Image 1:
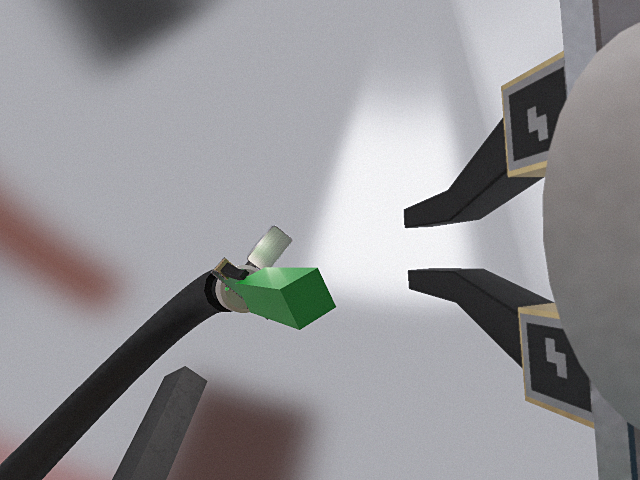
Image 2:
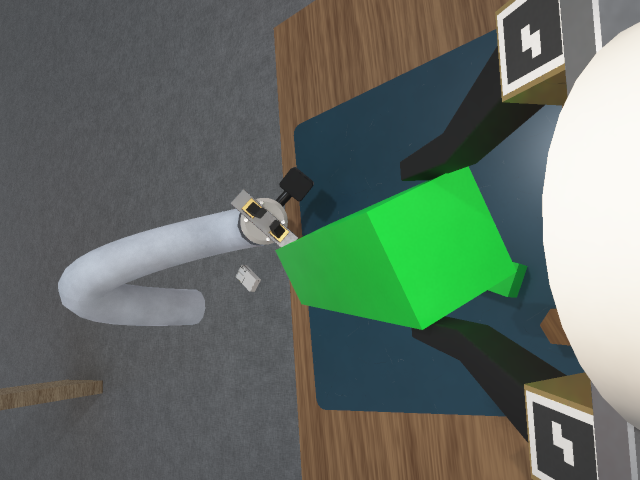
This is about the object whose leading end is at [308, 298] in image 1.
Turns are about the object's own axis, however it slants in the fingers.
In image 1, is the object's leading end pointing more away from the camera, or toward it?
toward
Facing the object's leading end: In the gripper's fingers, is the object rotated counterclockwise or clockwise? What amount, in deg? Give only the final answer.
22 degrees clockwise
